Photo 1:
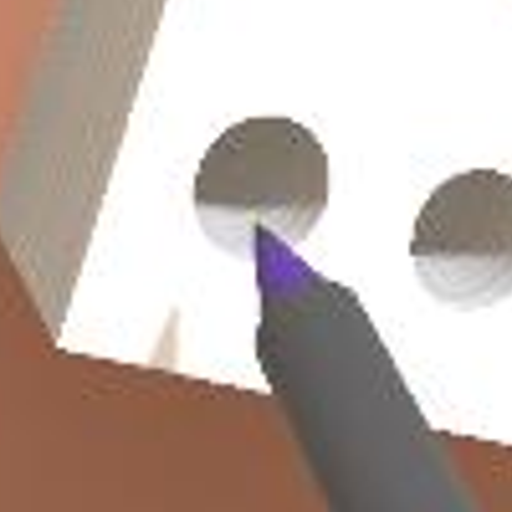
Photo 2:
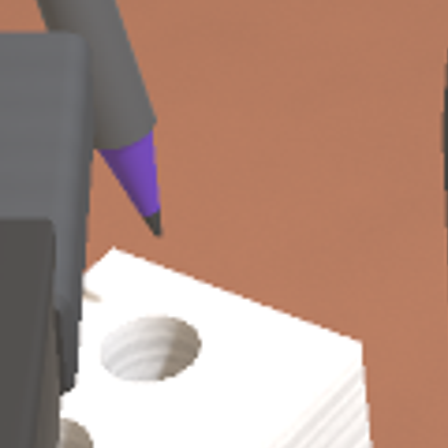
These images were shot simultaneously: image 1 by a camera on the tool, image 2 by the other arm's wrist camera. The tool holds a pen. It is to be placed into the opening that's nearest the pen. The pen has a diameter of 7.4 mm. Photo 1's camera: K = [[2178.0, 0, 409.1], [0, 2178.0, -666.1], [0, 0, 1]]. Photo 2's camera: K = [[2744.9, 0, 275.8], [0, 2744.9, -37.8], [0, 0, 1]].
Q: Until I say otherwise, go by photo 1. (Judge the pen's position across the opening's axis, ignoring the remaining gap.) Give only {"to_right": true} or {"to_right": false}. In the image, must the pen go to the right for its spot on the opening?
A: {"to_right": true}
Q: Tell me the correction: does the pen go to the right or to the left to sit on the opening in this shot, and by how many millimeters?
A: To the right, 3.8 millimeters
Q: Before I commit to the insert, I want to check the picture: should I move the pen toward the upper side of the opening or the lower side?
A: Move it toward the lower side in the picture.
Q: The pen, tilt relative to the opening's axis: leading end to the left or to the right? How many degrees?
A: right, 1°
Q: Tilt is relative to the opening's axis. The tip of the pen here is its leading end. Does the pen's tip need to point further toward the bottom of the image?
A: Yes
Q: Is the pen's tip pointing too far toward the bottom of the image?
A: No
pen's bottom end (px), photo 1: (257, 228)
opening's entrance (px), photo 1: (262, 188)
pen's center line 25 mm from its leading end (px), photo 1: (366, 444)
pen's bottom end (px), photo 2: (158, 235)
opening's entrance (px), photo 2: (149, 348)
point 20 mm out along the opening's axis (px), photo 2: (126, 193)
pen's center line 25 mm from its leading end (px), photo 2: (86, 29)
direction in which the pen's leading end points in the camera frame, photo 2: [0.26, 0.85, 0.45]
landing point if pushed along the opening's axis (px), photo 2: (171, 327)
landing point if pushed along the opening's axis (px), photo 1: (213, 177)
